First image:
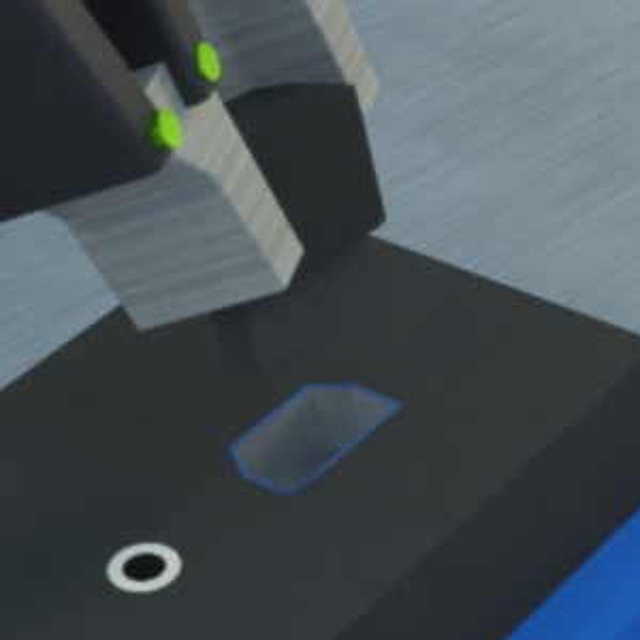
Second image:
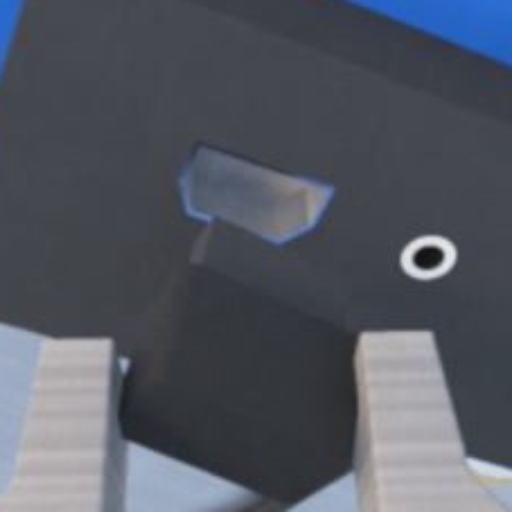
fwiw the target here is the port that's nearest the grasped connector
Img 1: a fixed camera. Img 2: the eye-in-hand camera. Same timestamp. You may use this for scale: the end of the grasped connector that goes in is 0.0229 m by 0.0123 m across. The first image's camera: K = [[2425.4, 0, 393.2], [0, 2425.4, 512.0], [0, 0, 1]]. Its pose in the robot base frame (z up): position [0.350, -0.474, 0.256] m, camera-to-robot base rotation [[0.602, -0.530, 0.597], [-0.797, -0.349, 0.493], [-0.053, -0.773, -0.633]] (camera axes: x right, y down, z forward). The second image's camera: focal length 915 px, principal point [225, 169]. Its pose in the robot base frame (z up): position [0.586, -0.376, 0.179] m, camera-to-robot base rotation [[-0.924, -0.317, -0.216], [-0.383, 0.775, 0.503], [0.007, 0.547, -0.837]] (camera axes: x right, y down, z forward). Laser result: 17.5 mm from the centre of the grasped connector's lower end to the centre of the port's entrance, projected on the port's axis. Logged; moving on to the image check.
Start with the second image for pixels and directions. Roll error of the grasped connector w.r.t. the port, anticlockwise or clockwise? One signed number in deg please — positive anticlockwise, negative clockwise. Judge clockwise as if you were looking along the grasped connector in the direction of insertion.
-4

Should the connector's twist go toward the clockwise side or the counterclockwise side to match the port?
counterclockwise

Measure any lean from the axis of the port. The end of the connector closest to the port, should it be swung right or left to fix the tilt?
It should be swung left.

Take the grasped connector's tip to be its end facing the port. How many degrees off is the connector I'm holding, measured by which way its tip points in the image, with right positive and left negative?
13°

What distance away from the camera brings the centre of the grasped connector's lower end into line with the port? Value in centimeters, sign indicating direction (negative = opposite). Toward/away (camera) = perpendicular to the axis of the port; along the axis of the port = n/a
-0.06

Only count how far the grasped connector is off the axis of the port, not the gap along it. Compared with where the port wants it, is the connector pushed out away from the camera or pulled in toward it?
Pushed out

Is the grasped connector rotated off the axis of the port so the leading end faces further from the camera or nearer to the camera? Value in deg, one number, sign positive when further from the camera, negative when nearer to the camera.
-12

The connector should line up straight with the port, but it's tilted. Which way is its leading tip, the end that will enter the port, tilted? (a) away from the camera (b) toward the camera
b
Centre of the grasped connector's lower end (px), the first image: [291, 336]
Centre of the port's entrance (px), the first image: [308, 432]
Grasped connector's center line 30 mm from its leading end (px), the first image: [236, 120]
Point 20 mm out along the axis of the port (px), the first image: [297, 313]
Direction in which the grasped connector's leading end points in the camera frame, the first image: [0.22, 0.89, 0.40]
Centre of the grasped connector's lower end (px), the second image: [266, 266]
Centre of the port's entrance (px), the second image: [250, 197]
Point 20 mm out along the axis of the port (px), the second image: [254, 274]
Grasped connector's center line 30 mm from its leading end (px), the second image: [227, 446]
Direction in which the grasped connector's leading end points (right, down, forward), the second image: [0.20, -0.71, 0.68]
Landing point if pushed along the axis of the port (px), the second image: [261, 199]
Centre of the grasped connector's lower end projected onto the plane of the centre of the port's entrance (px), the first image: [301, 440]
